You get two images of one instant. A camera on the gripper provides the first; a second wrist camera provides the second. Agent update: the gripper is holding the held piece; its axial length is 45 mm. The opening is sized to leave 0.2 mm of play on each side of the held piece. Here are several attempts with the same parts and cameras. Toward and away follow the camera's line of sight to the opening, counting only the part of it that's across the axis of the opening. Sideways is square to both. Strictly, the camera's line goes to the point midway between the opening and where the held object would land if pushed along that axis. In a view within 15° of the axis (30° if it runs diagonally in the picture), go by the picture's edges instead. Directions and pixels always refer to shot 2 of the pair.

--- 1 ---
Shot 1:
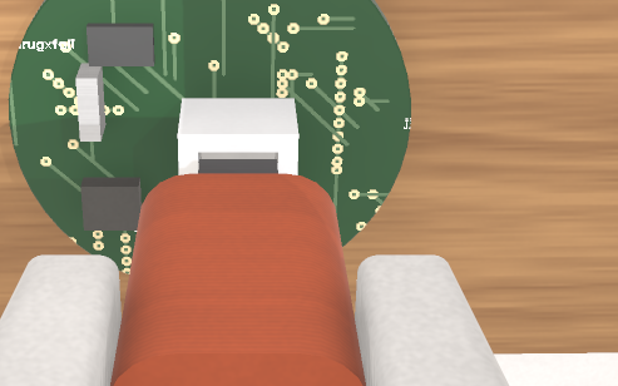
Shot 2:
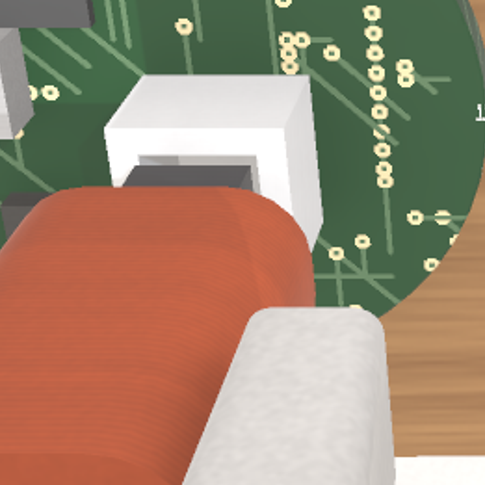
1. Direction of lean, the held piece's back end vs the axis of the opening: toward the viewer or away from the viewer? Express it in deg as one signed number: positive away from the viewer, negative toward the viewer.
0
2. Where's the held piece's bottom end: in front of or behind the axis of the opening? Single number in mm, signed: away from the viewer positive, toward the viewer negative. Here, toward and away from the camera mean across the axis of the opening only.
0.0
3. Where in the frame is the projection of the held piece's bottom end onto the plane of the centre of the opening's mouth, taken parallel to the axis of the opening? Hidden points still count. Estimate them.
[204, 207]

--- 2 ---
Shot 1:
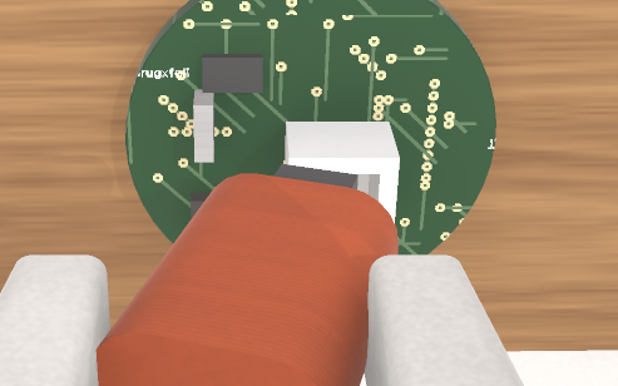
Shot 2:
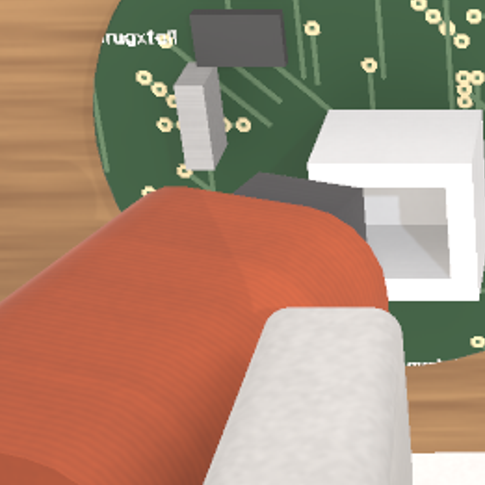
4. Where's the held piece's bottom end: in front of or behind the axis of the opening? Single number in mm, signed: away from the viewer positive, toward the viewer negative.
-6.1
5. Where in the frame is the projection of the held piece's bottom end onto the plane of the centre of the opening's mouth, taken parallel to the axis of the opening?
[341, 161]

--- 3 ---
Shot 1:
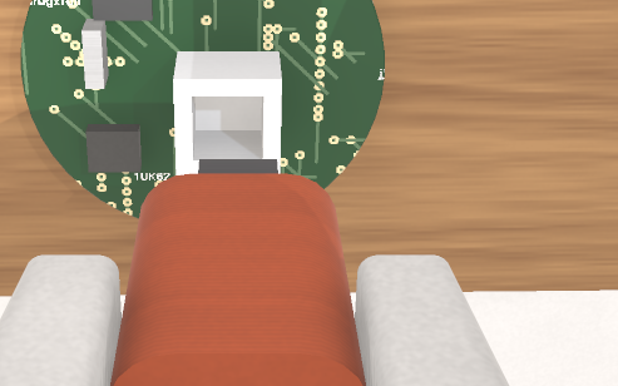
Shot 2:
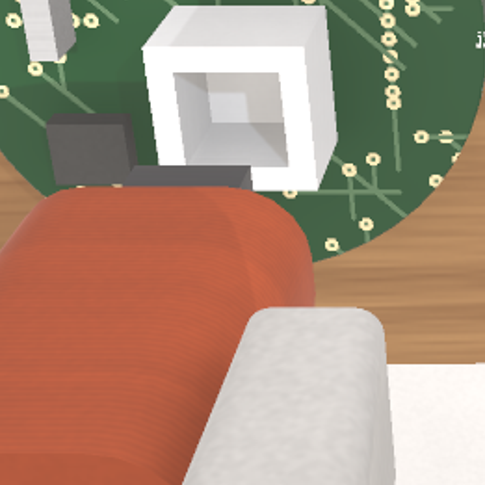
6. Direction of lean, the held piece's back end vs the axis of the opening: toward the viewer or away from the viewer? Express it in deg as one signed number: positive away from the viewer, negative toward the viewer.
0
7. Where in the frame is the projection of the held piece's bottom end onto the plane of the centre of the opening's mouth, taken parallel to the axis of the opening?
[247, 126]

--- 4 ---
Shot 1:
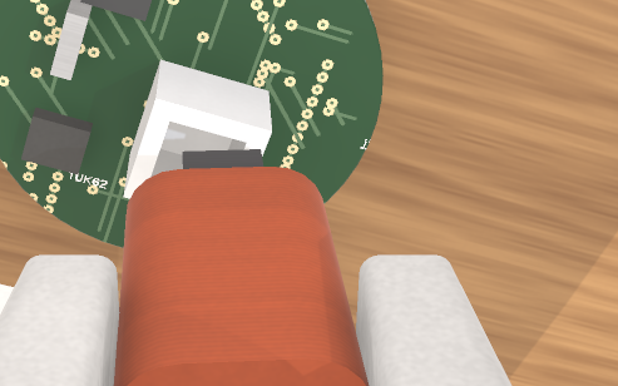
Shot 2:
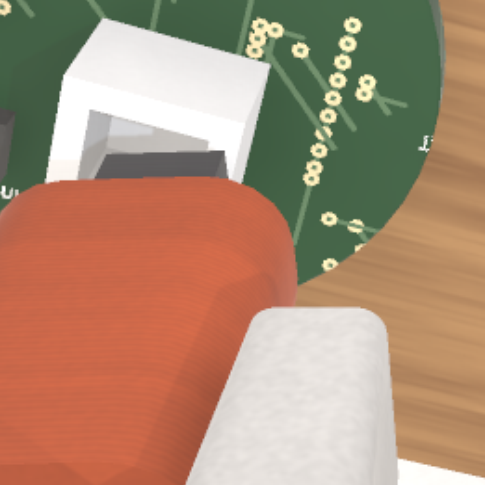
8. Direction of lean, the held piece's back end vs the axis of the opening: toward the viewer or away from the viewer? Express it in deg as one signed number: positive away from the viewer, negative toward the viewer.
-2
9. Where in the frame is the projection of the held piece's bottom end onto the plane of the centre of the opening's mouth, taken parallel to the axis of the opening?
[180, 188]
